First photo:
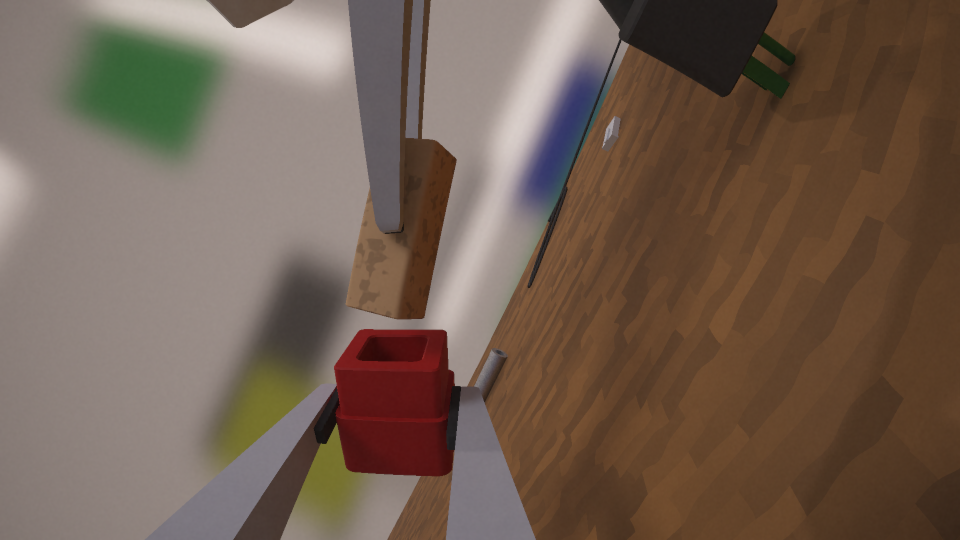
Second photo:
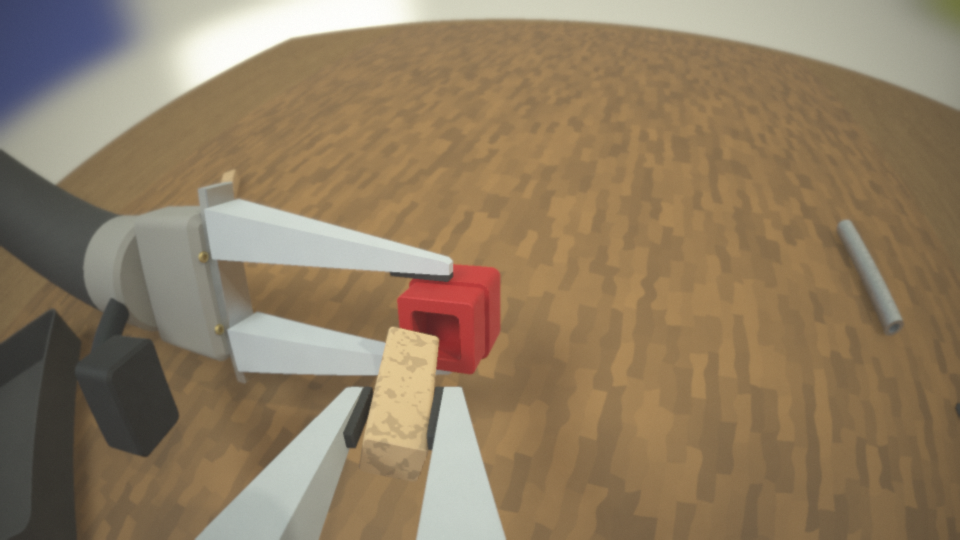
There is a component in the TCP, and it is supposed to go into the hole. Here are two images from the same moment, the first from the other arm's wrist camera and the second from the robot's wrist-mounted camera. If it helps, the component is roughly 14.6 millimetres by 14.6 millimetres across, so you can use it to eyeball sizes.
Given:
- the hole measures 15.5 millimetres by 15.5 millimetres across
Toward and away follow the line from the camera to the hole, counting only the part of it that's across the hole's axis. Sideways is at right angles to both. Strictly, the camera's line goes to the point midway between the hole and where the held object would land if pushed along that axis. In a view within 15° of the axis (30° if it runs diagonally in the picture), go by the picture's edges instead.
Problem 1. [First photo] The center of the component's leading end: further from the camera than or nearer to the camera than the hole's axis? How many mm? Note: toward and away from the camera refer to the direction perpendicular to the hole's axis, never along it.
nearer, 3.8 mm
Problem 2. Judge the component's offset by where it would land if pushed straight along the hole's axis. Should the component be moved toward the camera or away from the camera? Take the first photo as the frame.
away from the camera
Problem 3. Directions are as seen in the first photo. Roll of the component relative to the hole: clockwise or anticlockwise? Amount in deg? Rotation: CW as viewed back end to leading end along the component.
clockwise, 18.4°
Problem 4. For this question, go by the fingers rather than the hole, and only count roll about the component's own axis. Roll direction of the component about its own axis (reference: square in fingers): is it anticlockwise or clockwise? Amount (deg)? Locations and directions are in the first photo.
clockwise, 18.4°
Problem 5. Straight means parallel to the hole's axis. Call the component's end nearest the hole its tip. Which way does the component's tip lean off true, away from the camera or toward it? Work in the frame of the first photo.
Toward
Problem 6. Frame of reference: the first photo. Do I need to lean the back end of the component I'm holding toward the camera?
Yes.
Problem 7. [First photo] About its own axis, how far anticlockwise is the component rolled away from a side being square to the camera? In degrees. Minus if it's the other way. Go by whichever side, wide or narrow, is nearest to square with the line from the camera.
-28.5
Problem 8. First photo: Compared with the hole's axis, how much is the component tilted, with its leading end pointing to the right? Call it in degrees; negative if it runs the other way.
-15.2
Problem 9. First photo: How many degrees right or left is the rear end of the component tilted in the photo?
15.2° right.
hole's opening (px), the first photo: (394, 347)
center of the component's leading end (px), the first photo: (385, 312)
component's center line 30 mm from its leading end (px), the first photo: (411, 186)
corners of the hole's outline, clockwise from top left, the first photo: (371, 335), (428, 335), (420, 360), (356, 359)
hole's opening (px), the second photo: (435, 336)
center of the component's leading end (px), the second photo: (410, 349)
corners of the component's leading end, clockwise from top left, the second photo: (389, 325), (440, 336), (429, 371), (382, 361)
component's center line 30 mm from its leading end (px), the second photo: (396, 430)
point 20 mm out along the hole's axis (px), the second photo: (409, 369)
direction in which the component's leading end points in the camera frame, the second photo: [-0.01, -0.52, 0.86]
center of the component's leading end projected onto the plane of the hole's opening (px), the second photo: (423, 333)
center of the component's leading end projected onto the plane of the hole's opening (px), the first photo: (389, 353)
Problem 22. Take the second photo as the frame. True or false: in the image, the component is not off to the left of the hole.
False
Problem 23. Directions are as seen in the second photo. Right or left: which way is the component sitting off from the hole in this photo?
left
